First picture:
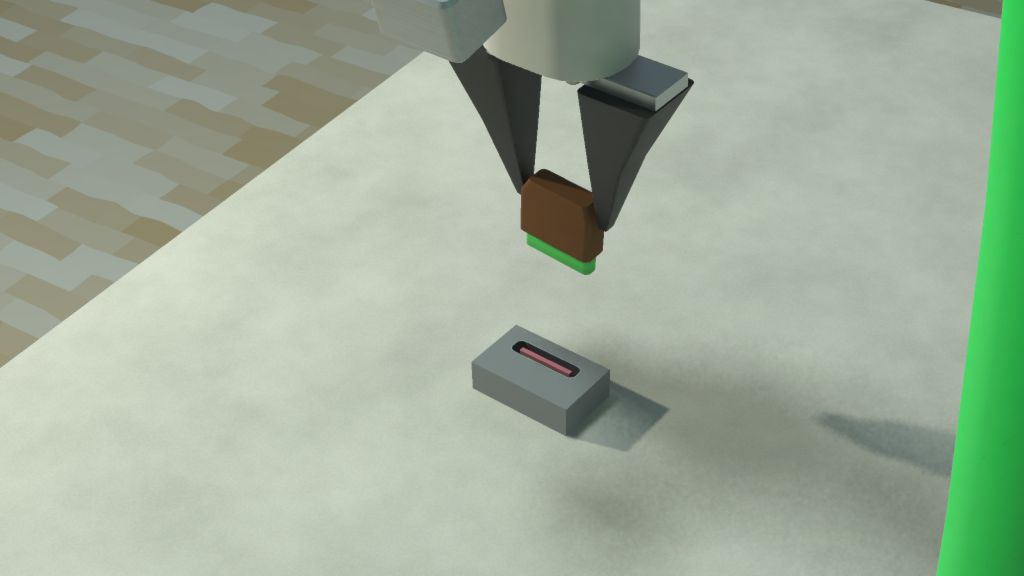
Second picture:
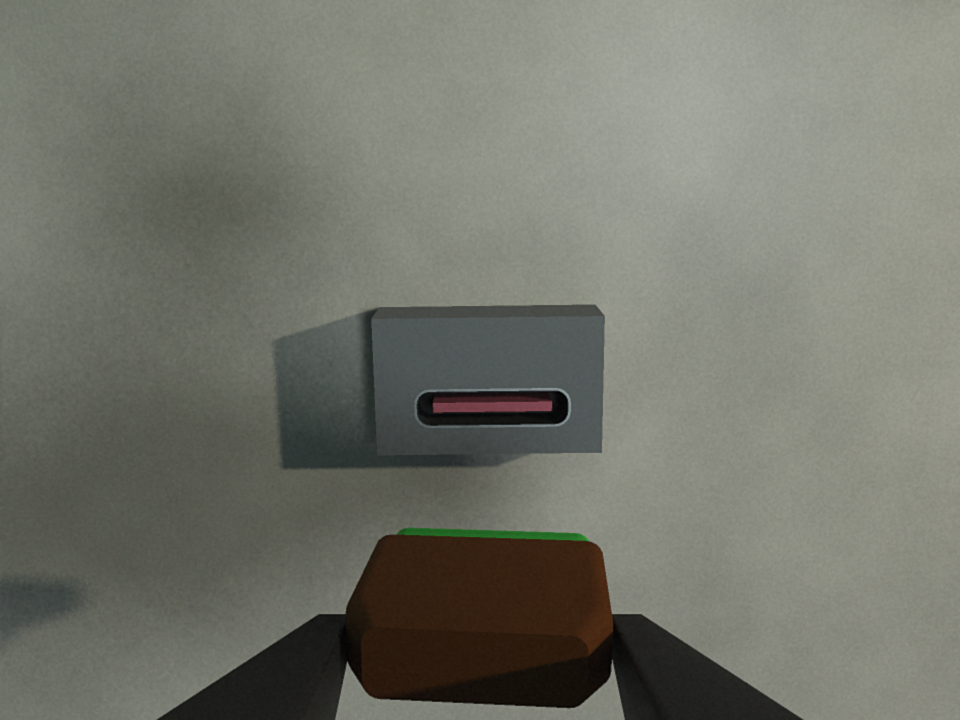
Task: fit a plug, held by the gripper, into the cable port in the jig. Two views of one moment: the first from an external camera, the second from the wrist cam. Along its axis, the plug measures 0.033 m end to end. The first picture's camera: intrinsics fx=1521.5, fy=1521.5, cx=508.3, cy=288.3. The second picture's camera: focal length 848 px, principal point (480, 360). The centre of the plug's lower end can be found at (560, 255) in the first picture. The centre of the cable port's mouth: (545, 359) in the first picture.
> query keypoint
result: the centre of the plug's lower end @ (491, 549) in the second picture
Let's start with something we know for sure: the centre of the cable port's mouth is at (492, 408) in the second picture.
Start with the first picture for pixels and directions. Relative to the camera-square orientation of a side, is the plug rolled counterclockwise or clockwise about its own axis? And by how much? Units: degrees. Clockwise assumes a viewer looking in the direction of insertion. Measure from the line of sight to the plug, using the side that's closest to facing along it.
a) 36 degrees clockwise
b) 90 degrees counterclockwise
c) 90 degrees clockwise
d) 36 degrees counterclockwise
a
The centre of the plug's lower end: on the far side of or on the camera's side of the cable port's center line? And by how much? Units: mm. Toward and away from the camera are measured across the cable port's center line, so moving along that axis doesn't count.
far side, 7 mm
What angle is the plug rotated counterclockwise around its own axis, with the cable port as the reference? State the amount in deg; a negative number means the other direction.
-1
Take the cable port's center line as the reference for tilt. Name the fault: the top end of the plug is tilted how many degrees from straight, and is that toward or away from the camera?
4 degrees toward the camera
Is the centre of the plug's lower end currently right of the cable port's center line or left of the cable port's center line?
right
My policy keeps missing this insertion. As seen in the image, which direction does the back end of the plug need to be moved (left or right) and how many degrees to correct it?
Left, 2 degrees
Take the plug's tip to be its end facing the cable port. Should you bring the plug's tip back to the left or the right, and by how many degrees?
The right, 2°
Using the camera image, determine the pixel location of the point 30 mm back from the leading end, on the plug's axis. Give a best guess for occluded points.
(563, 194)
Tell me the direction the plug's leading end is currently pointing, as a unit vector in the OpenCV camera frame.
[-0.01, 0.74, 0.68]
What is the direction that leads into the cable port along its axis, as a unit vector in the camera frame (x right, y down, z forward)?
[0.03, 0.78, 0.62]
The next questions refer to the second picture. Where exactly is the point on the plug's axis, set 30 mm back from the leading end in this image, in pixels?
(475, 654)
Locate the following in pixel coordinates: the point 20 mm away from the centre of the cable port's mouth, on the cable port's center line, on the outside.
(494, 439)
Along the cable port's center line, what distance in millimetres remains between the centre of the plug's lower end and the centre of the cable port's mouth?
46 mm
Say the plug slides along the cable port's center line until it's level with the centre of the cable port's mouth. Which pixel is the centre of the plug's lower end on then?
(488, 450)
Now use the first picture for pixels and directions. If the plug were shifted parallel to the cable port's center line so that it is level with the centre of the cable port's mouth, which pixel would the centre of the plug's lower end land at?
(561, 347)
